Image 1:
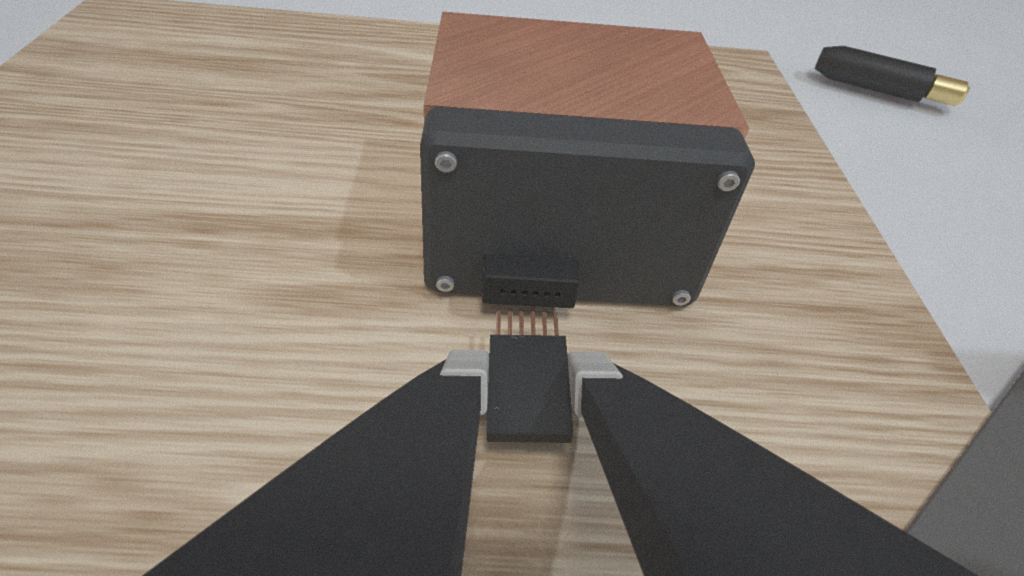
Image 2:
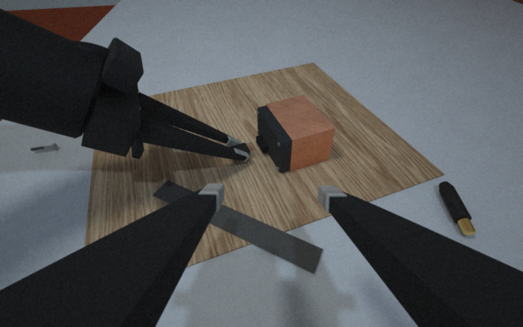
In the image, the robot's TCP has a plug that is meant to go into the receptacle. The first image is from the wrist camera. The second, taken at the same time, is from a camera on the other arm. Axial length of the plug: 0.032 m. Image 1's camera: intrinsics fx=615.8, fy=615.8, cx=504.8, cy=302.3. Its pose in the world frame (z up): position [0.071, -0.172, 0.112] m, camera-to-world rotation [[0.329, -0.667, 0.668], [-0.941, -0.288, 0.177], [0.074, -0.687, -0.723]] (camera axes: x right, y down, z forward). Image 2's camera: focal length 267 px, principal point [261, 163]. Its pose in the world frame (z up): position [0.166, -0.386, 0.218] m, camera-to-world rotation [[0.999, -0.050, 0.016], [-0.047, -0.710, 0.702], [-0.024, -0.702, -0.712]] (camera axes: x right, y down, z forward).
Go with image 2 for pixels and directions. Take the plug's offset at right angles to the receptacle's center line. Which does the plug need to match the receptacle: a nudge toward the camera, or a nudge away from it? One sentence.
It needs a nudge toward the camera.
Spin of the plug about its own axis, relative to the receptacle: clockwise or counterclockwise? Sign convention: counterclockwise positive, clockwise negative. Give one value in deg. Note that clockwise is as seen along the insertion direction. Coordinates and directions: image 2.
3
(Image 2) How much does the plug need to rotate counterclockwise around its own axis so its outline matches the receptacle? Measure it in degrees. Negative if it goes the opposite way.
-3
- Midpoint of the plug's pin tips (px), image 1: [527, 312]
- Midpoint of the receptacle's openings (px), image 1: [530, 293]
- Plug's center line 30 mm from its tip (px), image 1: [529, 428]
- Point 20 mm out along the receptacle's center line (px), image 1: [532, 361]
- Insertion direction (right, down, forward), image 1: [0.01, -0.72, 0.69]
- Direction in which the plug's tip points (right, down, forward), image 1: [0.01, -0.72, 0.69]
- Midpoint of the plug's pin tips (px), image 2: [253, 145]
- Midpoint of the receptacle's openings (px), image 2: [259, 144]
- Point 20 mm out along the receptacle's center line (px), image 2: [242, 149]
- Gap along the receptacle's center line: 0.63 cm
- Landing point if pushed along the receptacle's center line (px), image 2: [258, 144]
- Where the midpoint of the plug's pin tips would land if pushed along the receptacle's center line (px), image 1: [526, 293]
